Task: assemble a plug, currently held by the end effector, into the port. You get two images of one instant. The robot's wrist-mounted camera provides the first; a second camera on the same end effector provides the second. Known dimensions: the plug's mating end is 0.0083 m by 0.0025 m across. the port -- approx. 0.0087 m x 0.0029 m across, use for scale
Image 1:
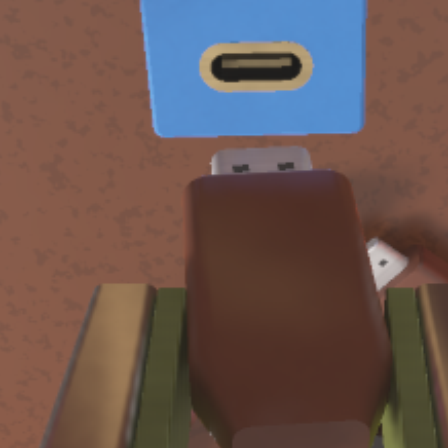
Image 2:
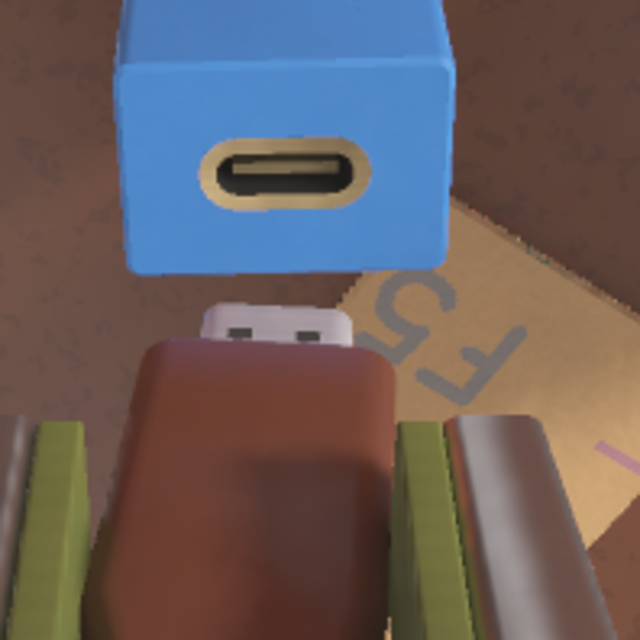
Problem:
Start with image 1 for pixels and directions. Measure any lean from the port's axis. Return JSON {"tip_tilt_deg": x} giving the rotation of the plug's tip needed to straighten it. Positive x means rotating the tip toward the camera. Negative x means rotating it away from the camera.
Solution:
{"tip_tilt_deg": -2}
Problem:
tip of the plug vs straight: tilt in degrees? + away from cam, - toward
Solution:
-2°
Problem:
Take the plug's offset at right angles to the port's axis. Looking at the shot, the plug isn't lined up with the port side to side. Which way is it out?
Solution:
Right
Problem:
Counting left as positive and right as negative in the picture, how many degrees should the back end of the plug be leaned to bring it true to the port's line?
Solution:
5°
